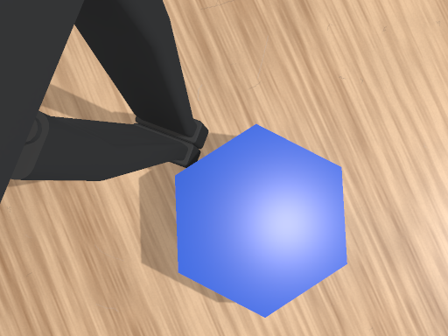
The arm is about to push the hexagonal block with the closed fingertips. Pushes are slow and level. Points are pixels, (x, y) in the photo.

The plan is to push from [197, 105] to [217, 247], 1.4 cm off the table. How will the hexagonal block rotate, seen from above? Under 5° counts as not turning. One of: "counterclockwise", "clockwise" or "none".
counterclockwise
